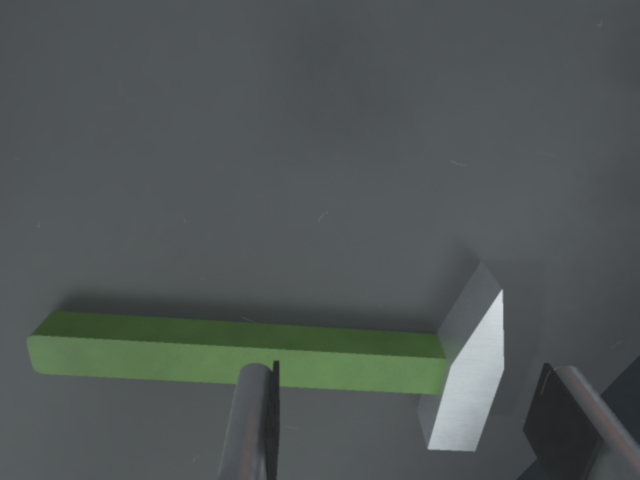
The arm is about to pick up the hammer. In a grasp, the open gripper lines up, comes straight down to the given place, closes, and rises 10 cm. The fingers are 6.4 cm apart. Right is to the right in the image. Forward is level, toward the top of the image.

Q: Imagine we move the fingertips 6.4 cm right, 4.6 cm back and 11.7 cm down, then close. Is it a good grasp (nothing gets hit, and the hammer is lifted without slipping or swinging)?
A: No.
